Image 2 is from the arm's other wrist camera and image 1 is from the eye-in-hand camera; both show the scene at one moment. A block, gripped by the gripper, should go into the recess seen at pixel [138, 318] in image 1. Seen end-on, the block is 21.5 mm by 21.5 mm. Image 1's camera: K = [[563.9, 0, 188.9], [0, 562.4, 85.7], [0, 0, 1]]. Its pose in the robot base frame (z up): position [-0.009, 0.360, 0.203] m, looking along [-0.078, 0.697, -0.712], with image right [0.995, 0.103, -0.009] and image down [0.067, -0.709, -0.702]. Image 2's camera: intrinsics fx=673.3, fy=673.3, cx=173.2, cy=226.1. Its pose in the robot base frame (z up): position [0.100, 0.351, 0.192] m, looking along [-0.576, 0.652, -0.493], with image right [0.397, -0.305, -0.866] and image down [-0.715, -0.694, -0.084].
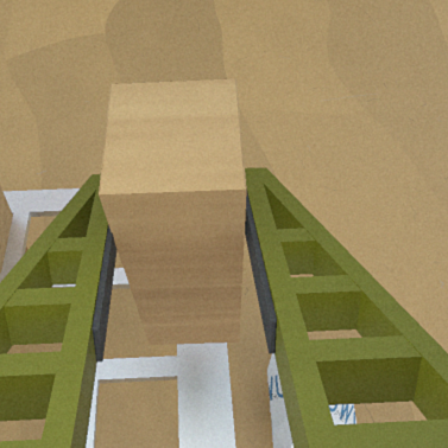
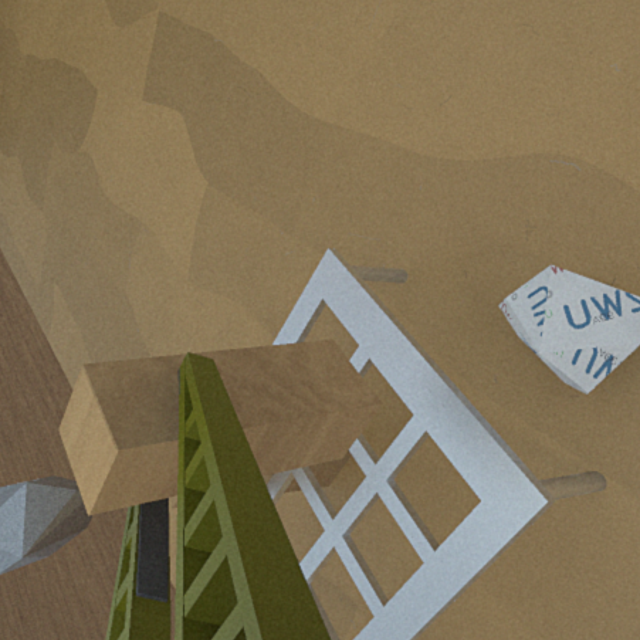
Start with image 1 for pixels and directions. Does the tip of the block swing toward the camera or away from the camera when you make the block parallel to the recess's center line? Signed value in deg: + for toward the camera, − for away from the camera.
3
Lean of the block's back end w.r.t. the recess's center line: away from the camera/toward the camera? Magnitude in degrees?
toward, 3°
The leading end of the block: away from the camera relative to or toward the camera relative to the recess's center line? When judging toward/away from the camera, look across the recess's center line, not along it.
toward
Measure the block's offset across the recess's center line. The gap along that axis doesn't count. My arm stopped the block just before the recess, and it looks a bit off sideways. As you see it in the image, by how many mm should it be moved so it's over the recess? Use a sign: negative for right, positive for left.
+15.4 mm
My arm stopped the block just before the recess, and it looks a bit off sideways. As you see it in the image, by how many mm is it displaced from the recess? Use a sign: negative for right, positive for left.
-15.4 mm
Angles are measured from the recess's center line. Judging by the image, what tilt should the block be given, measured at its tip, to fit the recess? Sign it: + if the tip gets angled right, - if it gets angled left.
-3°
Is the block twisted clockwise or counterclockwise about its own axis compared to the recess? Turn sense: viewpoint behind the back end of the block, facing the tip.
clockwise
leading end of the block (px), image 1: x=193, y=299
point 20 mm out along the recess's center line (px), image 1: x=133, y=288
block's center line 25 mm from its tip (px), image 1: x=188, y=257
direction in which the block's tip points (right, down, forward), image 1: [0.05, 0.66, 0.75]
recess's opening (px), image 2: x=372, y=410
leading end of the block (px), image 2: x=338, y=398
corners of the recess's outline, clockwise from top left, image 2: x=369, y=357, x=414, y=414, x=375, y=465, x=335, y=407
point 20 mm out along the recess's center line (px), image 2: x=322, y=414
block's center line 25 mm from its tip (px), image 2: x=262, y=410
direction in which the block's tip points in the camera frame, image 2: [0.86, 0.01, 0.51]
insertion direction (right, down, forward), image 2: [0.87, 0.08, 0.49]
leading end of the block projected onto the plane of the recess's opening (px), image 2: x=415, y=393
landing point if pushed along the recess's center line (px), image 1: x=193, y=342
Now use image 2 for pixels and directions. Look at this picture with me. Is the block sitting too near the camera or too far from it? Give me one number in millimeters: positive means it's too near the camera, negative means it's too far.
+17.4 mm
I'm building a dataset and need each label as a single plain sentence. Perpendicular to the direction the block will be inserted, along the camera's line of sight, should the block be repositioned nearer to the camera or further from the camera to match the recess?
It should be repositioned further from the camera.
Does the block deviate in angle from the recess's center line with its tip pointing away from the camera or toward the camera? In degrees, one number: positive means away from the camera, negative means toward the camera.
0
